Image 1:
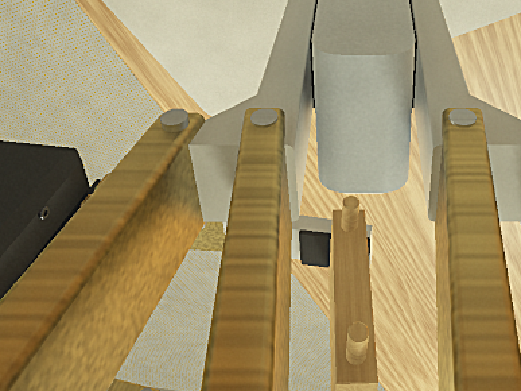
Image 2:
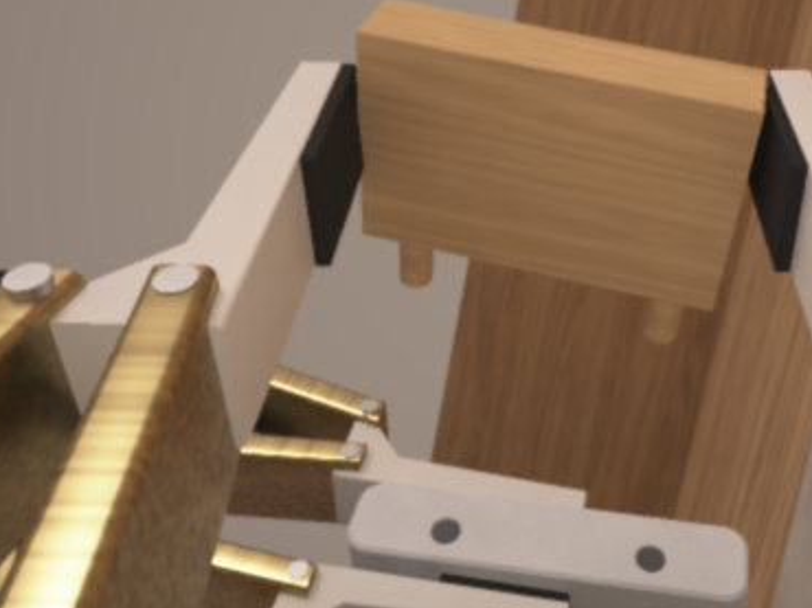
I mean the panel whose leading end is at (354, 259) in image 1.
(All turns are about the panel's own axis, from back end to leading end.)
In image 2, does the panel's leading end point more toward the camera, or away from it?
Away

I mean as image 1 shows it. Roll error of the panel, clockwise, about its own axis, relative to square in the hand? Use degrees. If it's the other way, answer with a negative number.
-12

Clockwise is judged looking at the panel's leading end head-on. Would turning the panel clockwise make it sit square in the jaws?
Yes

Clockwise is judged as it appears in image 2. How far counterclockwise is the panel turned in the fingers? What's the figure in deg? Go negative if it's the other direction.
-12
